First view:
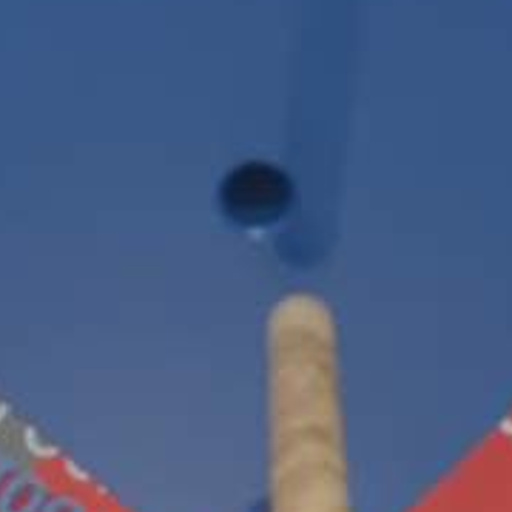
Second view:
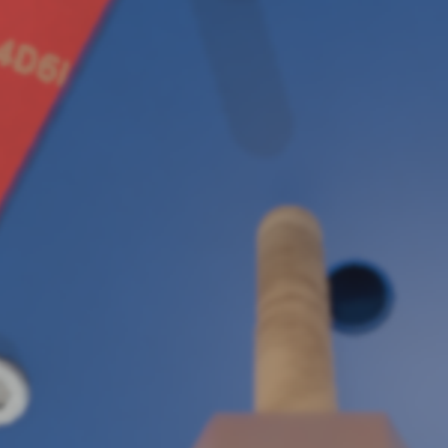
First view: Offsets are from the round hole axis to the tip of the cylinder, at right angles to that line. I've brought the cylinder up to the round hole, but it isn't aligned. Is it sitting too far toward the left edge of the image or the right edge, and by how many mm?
The right edge, 2 mm
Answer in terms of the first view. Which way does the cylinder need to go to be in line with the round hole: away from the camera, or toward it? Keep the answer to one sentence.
It needs to go toward the camera.
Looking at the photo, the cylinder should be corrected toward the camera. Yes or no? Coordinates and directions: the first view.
Yes
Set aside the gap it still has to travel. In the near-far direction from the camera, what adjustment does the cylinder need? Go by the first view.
Move it nearer the camera.
